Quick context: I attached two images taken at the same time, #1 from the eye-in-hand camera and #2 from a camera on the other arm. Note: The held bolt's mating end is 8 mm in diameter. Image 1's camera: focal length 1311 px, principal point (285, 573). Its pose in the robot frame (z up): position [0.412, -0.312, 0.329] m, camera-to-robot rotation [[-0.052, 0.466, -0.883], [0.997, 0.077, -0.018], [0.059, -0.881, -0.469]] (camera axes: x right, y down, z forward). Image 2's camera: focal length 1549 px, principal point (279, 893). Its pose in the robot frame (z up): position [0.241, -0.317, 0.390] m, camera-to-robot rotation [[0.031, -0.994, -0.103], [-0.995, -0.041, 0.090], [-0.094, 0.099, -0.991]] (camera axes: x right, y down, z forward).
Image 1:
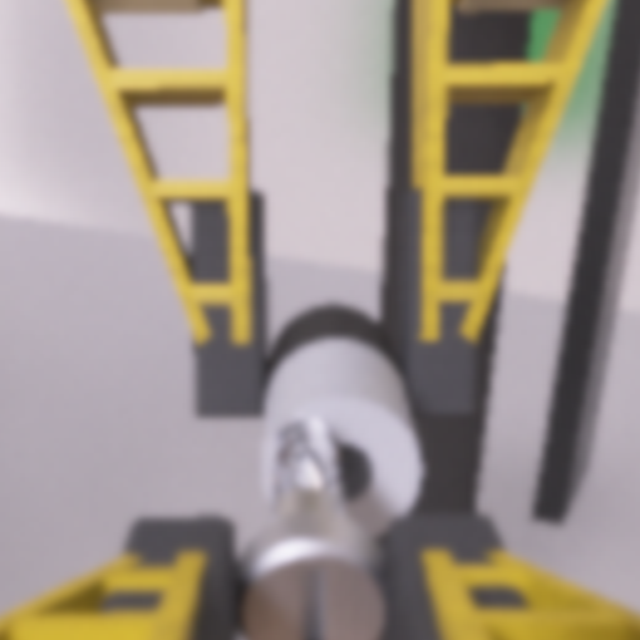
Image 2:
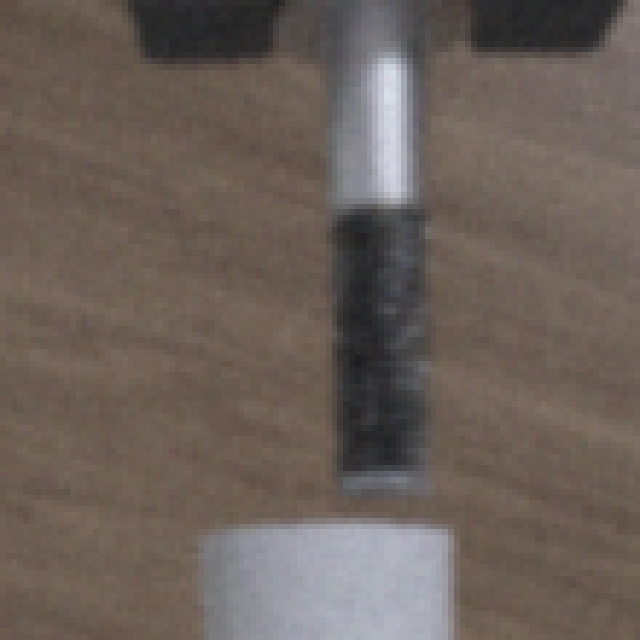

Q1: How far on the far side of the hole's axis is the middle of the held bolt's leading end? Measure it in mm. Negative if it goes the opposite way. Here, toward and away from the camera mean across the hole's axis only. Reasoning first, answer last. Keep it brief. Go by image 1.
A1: Image 1: tip at (305, 443), hole at (341, 473)
Image 2: tip at (384, 490), hole at (325, 538)
Let g be the gap along the axis, d the offset away from image 1's camera, and s the offset to the right in image 1
s ≈ -4.3 mm
In image 1 it looks -4.1 mm out along the axis: 0.38 g + 0.93 d + 0.03 s = -4.1
In image 2 it looks 3.5 mm out along the axis: 0.99 g - 0.1 d + 0.01 s = 3.5
Solving: g = 3.0 mm, d = -5.5 mm
Answer: -5.5

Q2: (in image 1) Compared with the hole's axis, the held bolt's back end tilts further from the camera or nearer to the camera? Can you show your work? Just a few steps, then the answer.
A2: If it were straight, the held bolt would be seen about 21° from end-on
It's seen about 23° from end-on
Its back end leans 23 - 21 = 2° further from the camera, so its tip points nearer to the camera
Answer: Further
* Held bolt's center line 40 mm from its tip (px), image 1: (313, 605)
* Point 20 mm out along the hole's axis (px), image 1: (346, 539)
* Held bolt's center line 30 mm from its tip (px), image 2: (376, 88)
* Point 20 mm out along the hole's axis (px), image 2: (322, 281)
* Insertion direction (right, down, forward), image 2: [0.01, 0.99, 0.12]
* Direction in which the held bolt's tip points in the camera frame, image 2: [0.03, 1.00, 0.08]
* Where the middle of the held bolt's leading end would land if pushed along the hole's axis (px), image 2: (384, 530)
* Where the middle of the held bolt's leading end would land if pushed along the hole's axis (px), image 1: (305, 434)

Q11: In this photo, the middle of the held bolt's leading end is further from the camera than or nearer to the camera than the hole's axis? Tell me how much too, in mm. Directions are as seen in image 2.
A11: Nearer, 5.2 mm

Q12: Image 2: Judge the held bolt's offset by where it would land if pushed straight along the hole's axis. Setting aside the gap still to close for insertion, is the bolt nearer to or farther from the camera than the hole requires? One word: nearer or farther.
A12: nearer

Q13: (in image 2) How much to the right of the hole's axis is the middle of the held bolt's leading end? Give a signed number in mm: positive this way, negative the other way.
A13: 4.7

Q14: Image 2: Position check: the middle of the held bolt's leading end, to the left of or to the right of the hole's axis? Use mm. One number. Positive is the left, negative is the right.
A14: -4.7

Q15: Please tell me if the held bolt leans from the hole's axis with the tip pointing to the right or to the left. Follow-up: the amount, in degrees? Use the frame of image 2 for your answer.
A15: Right, 1 degree
